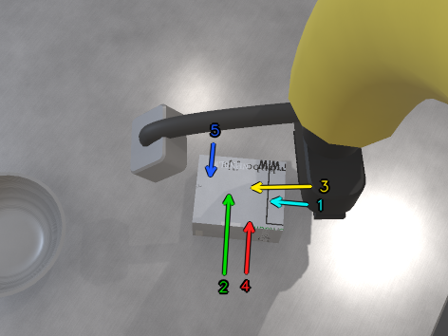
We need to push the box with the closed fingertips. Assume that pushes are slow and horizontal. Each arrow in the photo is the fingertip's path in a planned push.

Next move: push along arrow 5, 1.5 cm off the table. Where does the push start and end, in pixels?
From (213, 144) to (210, 175)

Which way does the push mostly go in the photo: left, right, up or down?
down

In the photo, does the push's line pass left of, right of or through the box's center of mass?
Left of it

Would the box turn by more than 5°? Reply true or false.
true
